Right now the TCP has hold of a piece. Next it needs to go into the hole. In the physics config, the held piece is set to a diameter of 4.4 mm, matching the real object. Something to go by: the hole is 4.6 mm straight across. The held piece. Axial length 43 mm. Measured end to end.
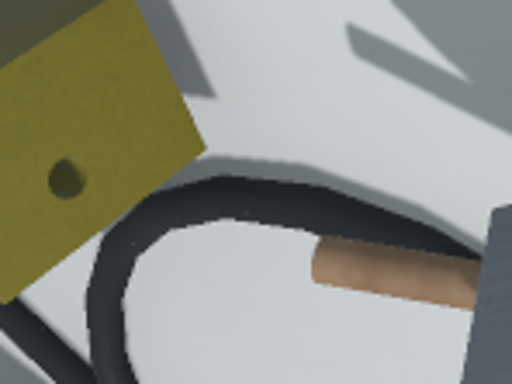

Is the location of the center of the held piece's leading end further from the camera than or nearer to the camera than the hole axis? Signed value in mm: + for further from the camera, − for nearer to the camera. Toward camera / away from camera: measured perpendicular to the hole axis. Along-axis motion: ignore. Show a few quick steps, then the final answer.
Leading end at [321, 259], hole at [68, 178]
Gap along the axis ≈ 39.9 mm
Pushed straight in, it lands at [83, 205]
Its miss has a component of 21.9 px further from the camera
Scale that way ≈ 8.27 px/mm
Offset = 21.9 / 8.27 = 2.6 mm
Answer: +2.6
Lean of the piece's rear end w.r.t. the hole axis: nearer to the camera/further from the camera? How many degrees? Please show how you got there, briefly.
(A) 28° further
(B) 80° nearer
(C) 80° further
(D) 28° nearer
If it were straight, the piece would be seen about 41° from end-on
It's seen about 69° from end-on
Its rear end leans 69 - 41 = 28° further from the camera, so its leading end points nearer to the camera
Answer: A
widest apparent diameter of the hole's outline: 44 px
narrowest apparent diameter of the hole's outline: 38 px
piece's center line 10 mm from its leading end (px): [425, 277]
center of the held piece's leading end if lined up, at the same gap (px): [305, 227]
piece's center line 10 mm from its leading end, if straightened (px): [395, 275]
